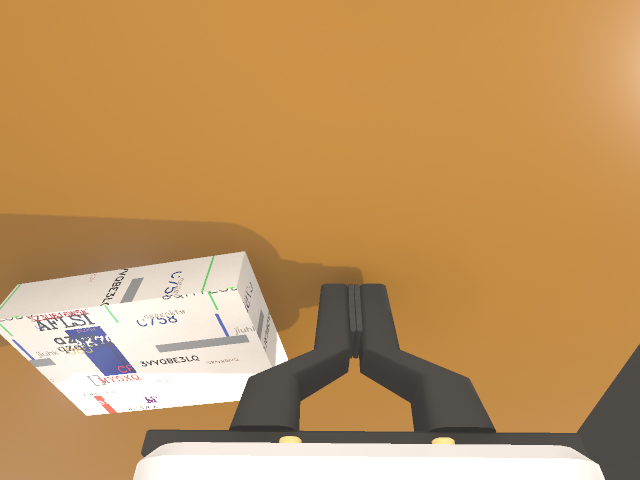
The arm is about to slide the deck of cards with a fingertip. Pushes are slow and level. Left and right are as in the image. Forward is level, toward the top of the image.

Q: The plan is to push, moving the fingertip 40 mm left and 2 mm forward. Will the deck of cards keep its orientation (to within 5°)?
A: No

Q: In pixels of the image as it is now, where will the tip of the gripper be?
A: (232, 294)

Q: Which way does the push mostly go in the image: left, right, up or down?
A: left
